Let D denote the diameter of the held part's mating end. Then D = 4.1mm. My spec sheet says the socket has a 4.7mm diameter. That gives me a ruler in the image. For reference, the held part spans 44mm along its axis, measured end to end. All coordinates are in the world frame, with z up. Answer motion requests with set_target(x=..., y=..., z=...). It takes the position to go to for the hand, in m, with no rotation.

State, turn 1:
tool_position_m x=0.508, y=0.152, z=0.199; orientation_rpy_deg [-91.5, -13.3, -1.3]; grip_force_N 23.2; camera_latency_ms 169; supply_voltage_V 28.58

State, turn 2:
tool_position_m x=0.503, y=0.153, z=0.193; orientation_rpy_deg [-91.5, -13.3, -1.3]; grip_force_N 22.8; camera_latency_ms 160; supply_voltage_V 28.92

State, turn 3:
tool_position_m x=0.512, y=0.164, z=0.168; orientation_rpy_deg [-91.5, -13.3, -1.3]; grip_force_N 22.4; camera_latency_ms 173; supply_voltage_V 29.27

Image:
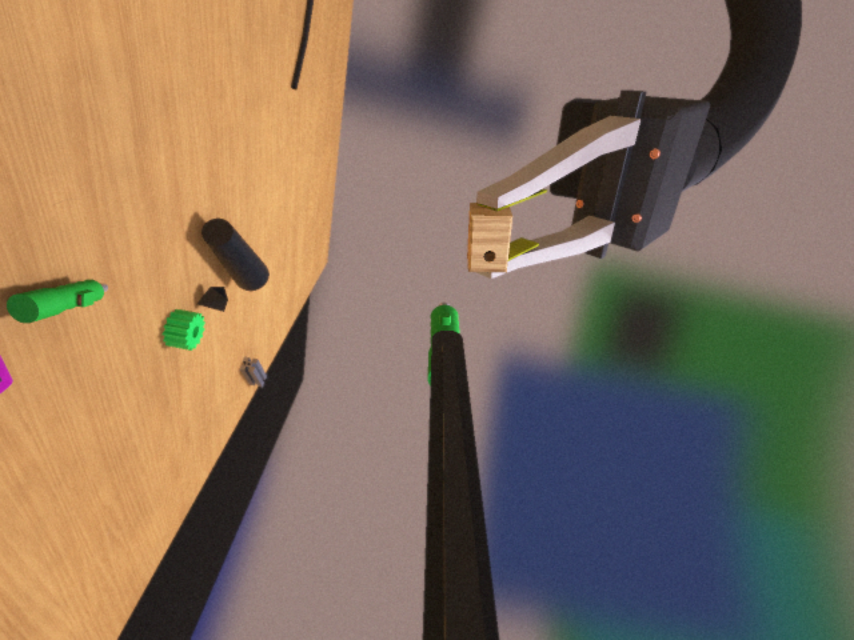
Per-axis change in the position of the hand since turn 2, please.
x=0.009, y=0.011, z=-0.025
